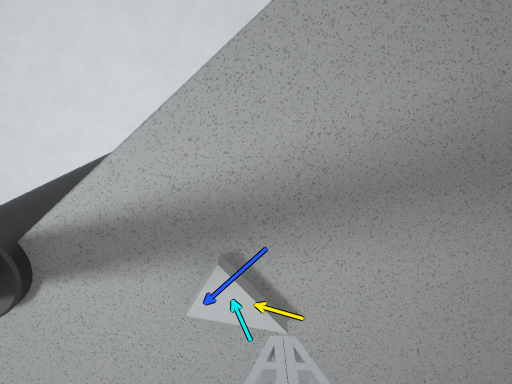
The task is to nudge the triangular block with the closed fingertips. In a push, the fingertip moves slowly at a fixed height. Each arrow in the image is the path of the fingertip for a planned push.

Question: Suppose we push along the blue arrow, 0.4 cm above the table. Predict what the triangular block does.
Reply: It slides, and turns counterclockwise by about 55° (seen from above).
